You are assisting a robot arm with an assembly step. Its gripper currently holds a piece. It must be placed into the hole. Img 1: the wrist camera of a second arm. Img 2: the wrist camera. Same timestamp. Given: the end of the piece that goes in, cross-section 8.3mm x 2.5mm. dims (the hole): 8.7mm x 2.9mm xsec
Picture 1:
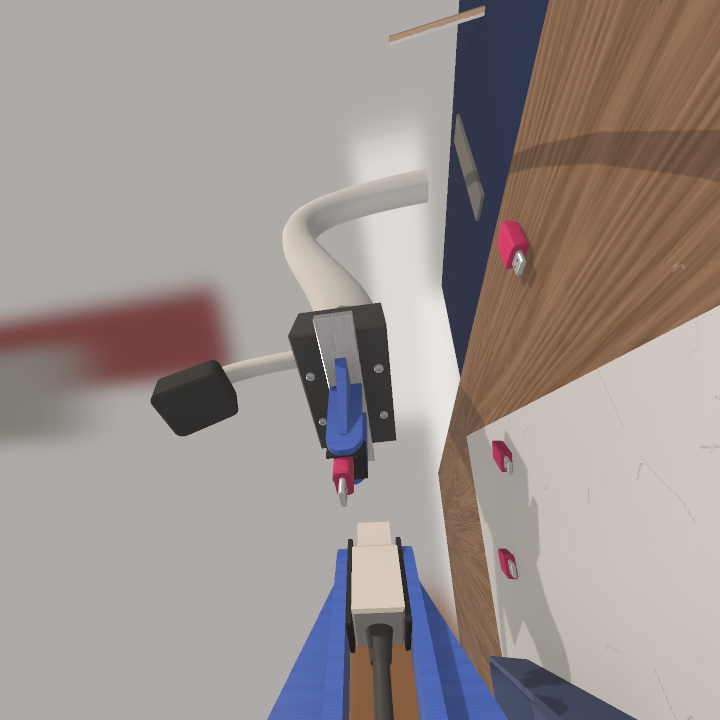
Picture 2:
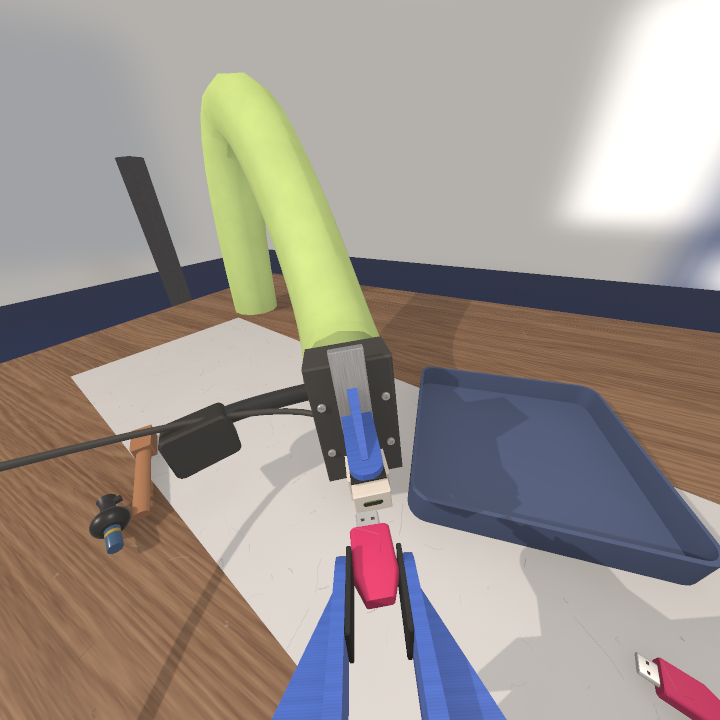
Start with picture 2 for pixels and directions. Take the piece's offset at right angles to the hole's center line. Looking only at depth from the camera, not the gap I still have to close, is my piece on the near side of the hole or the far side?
It's on the near side.

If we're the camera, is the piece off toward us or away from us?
toward us

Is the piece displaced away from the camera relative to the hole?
No

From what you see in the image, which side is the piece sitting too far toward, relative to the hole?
The left
